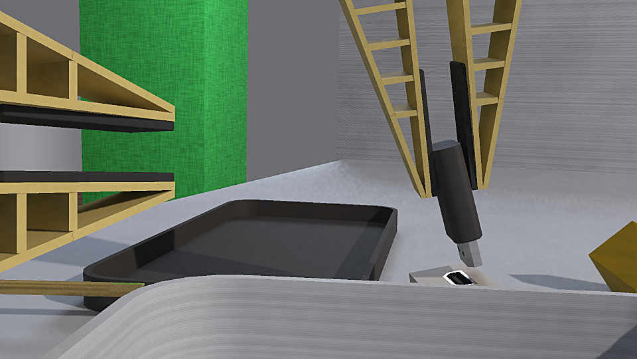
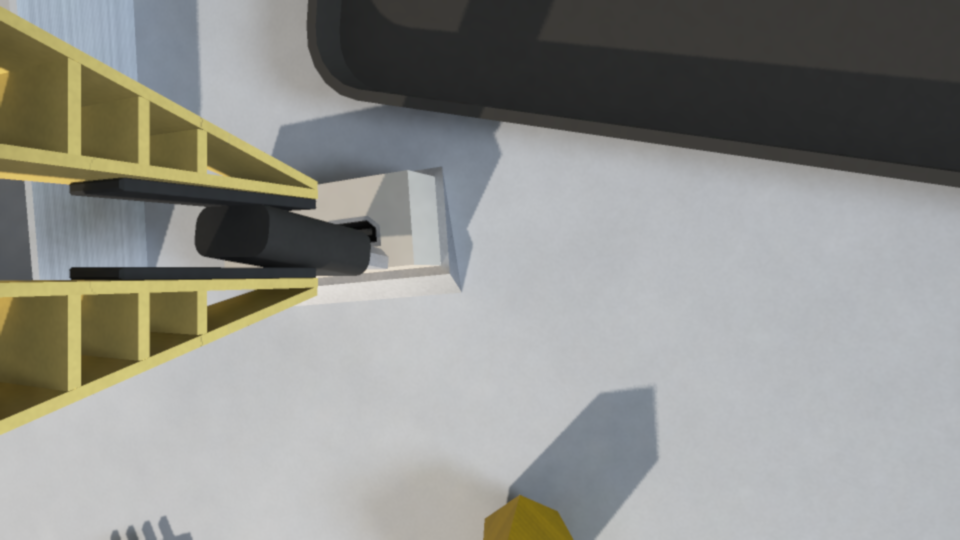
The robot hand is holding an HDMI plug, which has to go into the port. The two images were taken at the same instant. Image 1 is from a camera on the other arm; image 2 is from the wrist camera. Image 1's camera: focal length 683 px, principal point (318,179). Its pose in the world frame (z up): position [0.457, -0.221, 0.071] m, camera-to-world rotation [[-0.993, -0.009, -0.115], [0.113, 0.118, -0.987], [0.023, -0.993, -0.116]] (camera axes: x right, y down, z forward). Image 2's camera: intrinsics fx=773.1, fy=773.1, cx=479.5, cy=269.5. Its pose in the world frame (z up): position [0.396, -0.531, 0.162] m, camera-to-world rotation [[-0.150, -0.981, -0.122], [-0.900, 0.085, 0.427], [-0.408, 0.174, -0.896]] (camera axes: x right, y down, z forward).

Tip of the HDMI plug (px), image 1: (470,261)
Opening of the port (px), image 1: (458,278)
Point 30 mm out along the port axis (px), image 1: (445,187)
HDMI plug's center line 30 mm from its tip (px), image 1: (449,174)
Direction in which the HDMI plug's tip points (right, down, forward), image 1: [0.26, 0.95, 0.15]
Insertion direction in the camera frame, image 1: [0.16, 0.98, 0.13]
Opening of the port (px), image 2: (349,233)
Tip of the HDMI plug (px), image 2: (362,259)
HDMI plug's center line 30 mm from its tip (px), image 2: (269,239)
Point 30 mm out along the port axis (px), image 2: (258,226)
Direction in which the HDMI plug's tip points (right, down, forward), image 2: [0.44, 0.11, 0.89]
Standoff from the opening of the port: 3.3 mm
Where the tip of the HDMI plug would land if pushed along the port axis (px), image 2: (370,259)
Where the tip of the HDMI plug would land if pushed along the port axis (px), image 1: (471,271)
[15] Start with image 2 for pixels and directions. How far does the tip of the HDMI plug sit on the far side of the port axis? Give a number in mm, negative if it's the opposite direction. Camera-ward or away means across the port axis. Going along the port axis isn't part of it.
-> -6.2
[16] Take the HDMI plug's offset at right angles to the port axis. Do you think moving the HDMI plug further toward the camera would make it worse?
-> Yes
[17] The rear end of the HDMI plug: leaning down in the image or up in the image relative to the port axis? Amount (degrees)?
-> Up, 6 degrees
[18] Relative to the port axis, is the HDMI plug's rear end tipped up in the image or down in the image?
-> Up
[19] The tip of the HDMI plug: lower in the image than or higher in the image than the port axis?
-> Lower
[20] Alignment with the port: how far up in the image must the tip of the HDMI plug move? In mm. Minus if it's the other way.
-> 5.5
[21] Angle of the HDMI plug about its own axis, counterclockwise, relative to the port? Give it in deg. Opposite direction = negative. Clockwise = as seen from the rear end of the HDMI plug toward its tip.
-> -5
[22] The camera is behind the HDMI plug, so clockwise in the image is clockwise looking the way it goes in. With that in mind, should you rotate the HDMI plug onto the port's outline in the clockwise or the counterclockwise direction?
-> Rotate it in the counterclockwise direction.
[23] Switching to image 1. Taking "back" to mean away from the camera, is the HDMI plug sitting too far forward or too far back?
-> too far back
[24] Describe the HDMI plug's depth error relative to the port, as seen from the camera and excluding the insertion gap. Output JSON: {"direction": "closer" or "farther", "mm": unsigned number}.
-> {"direction": "farther", "mm": 6.9}
